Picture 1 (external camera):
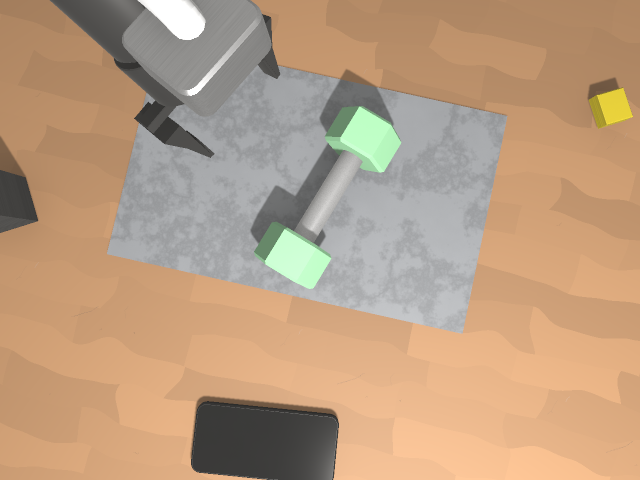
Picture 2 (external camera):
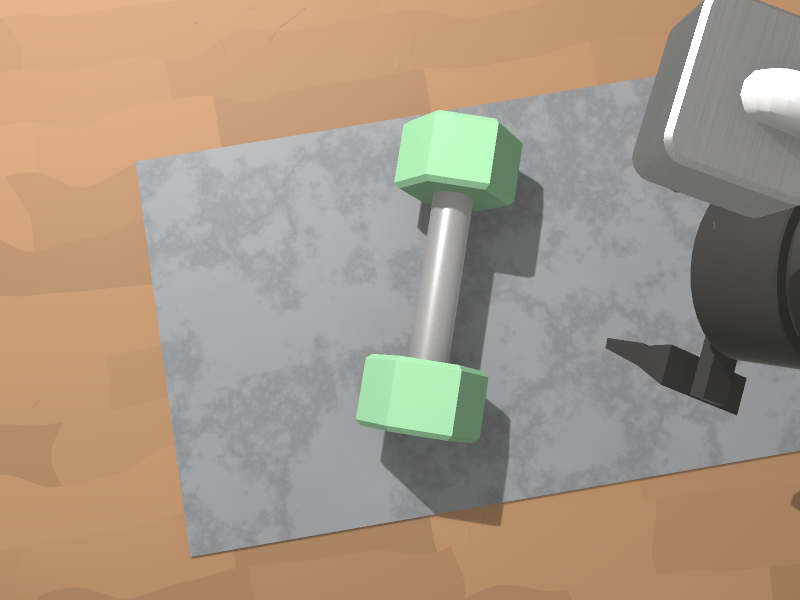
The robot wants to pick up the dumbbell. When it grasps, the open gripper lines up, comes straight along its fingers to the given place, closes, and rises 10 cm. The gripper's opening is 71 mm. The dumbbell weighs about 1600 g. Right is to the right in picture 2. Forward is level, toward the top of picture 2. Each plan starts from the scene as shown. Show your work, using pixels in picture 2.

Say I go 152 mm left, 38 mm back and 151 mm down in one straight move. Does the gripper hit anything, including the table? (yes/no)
Path of the gripper's tip: (642, 263) to (316, 367)
Height above the table: 175 mm to 25 mm
After 197 mm, the body of the gripper hits the dumbbell at (437, 388).
Answer: yes

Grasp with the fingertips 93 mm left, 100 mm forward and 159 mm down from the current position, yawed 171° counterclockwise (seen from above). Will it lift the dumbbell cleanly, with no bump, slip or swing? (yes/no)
Open fingertips: (391, 195) and (441, 94)
Their height above the table: 16 mm
Way in: clear.
The fingers overlap it by 22 mm from their tips.
They meet a corner or a slope.
That's too steep for friction to hold.
Answer: no
